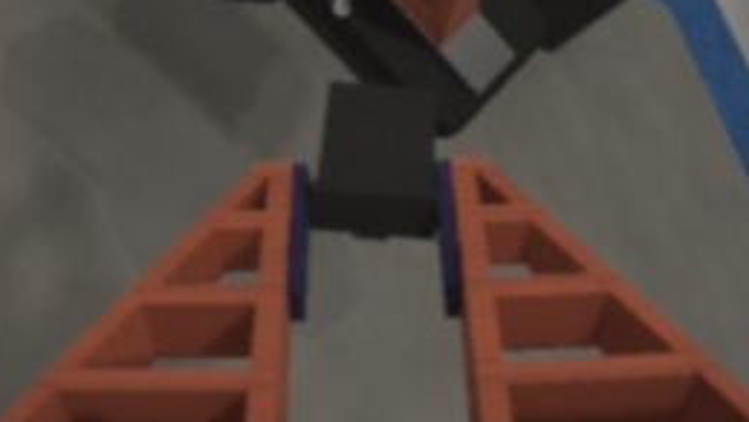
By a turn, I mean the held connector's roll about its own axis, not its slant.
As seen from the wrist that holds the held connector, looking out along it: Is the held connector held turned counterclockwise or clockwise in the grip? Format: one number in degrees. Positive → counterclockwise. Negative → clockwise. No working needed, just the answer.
-6
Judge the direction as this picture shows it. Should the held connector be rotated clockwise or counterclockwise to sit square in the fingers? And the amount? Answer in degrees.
6 degrees counterclockwise
